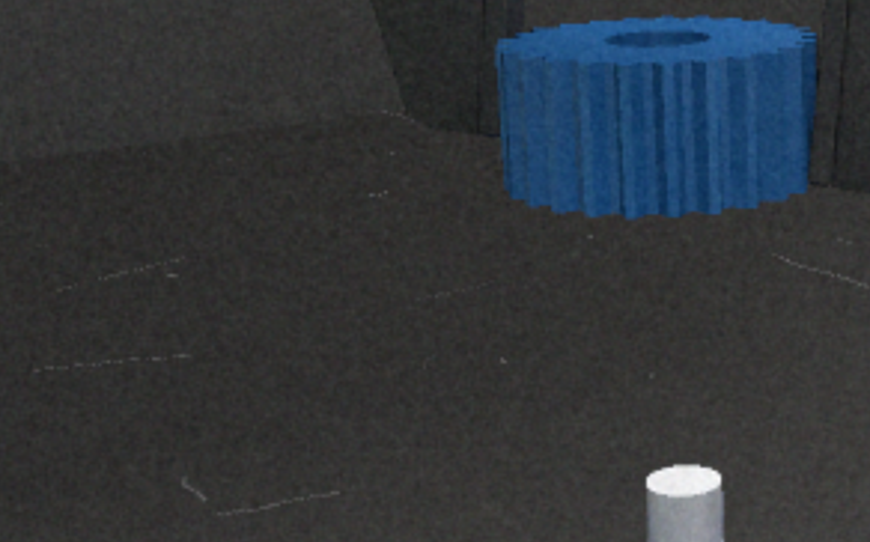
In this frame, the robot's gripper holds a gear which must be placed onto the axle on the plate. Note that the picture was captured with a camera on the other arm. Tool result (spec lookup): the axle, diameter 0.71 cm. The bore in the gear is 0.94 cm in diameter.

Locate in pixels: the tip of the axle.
[683, 480]
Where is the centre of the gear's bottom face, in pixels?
[663, 179]
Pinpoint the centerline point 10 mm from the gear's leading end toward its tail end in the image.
[658, 68]
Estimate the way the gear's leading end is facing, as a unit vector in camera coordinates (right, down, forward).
[0.02, 0.97, 0.26]
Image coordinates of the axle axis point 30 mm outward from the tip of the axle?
[672, 171]
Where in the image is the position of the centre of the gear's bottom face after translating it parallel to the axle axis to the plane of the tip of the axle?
[674, 483]
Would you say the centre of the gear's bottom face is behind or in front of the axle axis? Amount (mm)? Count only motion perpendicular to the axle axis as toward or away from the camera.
in front, 0.6 mm
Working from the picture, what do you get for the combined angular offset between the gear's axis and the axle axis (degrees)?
0°
